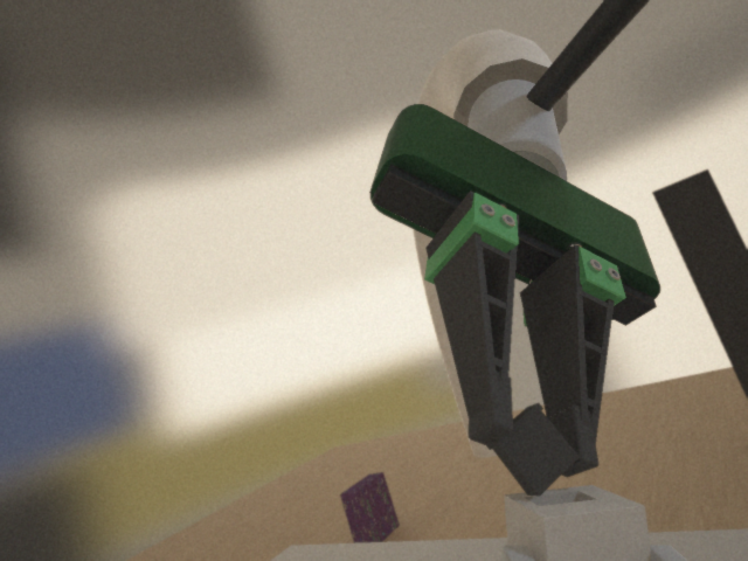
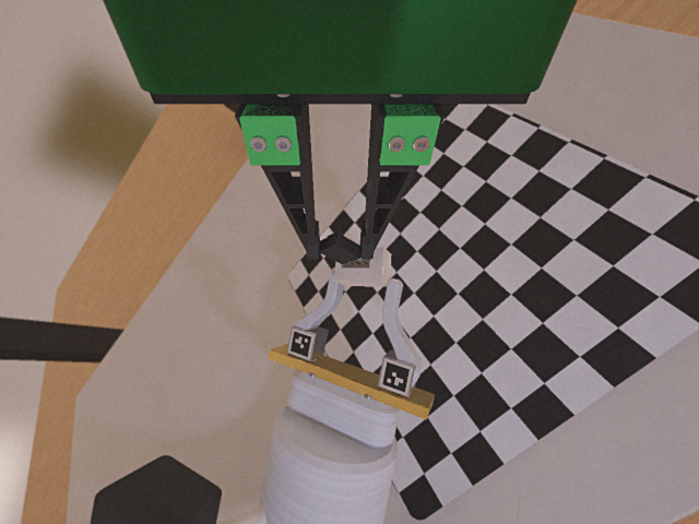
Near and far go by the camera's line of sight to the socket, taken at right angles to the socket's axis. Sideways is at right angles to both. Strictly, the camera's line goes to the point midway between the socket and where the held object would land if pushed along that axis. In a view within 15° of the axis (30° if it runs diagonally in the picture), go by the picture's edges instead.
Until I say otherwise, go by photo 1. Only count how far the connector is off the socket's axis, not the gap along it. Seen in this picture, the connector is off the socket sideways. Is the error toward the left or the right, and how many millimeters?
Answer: Toward the left, 0.9 mm
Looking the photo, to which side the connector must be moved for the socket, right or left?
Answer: Right
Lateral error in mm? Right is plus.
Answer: -0.9 mm
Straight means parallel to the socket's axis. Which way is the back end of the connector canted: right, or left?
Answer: It's canted left.
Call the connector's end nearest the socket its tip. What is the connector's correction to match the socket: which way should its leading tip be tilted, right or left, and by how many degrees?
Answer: Left, 35 degrees
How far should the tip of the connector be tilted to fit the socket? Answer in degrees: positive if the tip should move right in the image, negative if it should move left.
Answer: -35°
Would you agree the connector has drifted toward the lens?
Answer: No
